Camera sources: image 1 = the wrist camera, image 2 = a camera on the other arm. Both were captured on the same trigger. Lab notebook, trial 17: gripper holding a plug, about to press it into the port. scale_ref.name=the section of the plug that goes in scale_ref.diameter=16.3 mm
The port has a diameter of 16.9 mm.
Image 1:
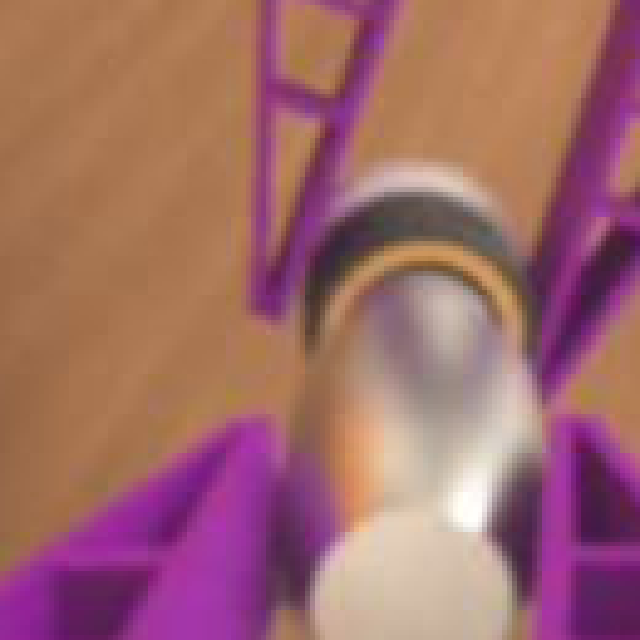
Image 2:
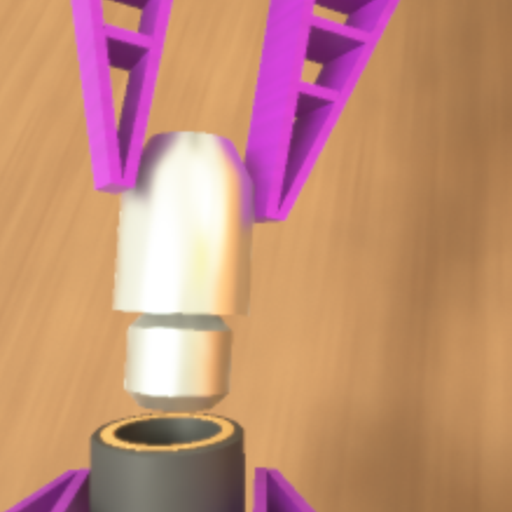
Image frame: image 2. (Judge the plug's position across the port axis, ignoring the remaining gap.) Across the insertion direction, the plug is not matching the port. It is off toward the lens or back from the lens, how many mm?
Toward the lens, 1.3 mm.

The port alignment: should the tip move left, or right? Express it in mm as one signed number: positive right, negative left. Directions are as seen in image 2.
-1.3

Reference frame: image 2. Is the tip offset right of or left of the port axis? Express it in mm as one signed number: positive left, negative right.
-1.3

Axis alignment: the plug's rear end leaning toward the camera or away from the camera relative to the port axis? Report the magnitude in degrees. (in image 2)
away, 6°

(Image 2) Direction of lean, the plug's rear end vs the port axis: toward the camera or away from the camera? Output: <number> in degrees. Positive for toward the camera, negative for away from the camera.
-6
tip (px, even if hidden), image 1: (415, 342)
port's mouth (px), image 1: (422, 343)
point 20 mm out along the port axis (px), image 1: (441, 425)
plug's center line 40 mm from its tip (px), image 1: (413, 590)
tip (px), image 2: (176, 406)
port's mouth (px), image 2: (168, 430)
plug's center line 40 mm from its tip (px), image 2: (190, 151)
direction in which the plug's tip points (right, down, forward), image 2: [-0.04, 0.98, -0.20]
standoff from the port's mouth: 3.9 mm
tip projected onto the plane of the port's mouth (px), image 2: (176, 432)
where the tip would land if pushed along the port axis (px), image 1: (412, 328)
